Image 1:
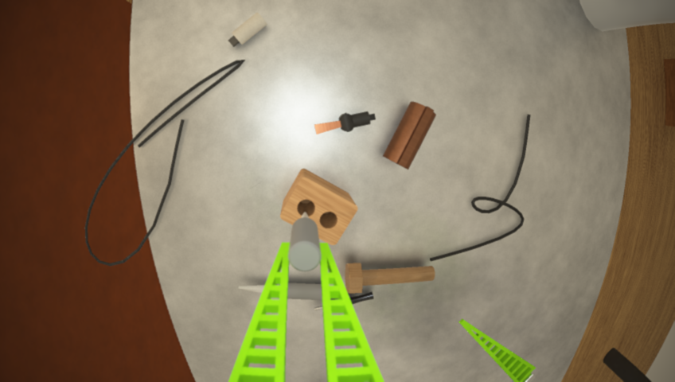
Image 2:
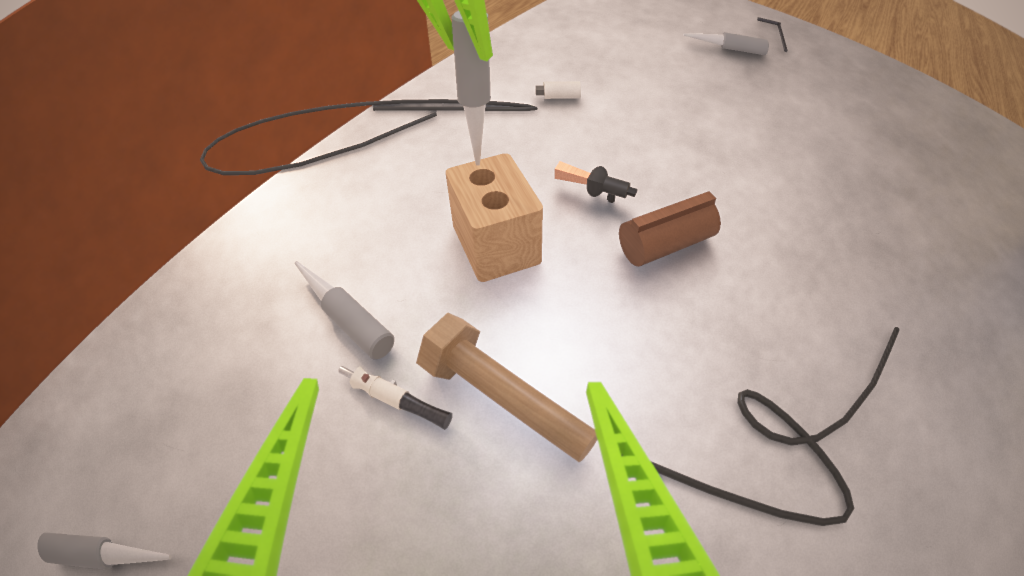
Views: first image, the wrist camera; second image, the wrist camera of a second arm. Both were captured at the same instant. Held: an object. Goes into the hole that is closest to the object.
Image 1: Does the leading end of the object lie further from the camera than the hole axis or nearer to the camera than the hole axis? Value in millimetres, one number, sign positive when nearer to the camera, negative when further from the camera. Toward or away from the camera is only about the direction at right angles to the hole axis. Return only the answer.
-1.3
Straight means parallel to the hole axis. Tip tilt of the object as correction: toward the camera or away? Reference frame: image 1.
As correction, the tip should be tilted 3.0° toward the camera.
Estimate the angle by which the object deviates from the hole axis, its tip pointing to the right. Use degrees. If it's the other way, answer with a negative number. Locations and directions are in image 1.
1.0
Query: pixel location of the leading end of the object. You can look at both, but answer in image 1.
[305, 213]
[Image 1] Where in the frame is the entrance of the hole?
[306, 208]
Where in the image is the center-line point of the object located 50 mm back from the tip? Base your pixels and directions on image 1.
[304, 236]
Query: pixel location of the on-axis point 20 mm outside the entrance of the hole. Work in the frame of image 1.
[306, 216]
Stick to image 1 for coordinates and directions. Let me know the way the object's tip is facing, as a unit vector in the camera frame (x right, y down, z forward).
[-0.10, -0.18, 0.98]
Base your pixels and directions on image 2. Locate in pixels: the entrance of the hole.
[482, 177]
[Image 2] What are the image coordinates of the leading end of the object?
[477, 164]
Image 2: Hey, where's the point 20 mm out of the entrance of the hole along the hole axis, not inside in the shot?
[479, 145]
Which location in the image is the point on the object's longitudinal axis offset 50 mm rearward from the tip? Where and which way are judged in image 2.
[472, 74]
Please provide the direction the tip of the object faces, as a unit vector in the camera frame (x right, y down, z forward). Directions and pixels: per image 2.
[0.01, 0.66, 0.75]
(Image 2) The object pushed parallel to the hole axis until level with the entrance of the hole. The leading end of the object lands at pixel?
[479, 177]
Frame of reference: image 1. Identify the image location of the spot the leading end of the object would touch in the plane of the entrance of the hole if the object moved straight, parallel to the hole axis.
[304, 210]
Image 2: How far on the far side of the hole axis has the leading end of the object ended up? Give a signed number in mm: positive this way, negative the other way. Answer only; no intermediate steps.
-0.3
